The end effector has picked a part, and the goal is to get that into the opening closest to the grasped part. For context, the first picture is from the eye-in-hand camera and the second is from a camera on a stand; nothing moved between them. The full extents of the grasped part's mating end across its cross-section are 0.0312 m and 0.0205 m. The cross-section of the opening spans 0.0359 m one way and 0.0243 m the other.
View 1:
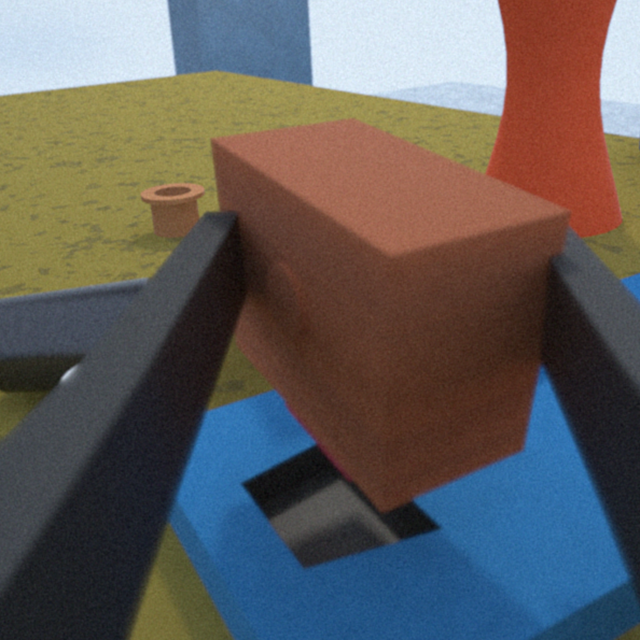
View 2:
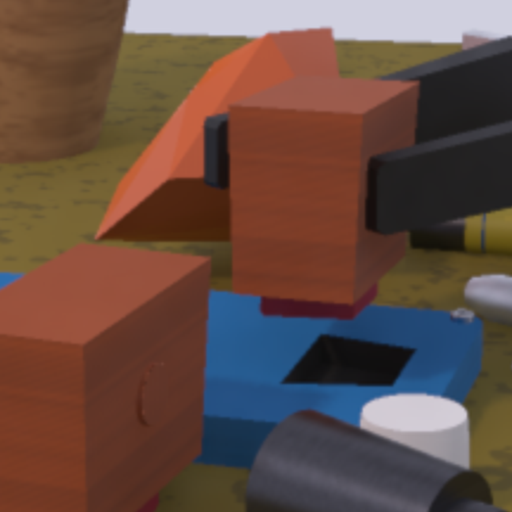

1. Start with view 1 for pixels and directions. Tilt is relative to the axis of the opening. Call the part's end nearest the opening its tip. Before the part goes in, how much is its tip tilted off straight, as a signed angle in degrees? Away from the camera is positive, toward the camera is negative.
+4°
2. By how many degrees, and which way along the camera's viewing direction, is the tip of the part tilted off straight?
4° away from the camera
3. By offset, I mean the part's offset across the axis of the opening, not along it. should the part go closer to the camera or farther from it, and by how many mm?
closer to the camera, 2.9 mm
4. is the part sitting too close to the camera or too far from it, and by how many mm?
too far from the camera, 2.9 mm
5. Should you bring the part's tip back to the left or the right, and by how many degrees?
The right, 2°
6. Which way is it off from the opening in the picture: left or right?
Right
